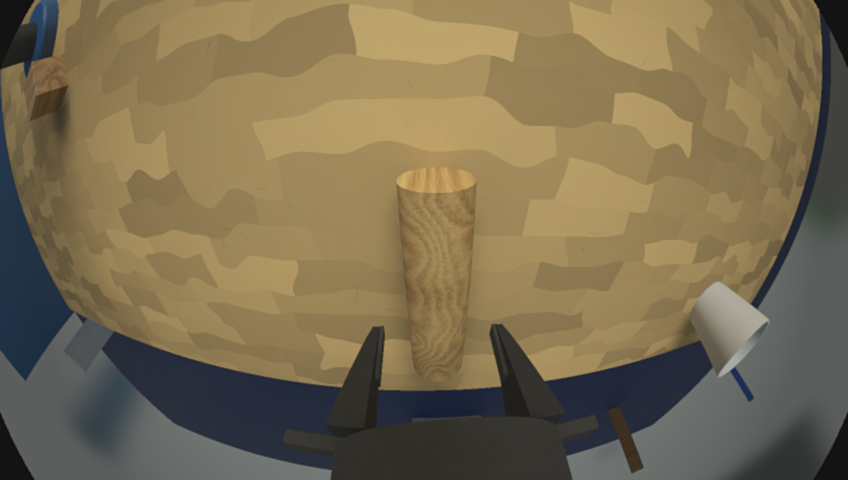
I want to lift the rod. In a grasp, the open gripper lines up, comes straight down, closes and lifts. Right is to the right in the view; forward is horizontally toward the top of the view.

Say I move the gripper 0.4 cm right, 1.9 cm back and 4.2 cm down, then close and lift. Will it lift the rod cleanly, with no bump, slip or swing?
Yes.

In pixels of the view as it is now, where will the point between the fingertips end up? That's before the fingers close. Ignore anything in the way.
[439, 300]

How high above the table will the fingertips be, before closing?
1.3 cm
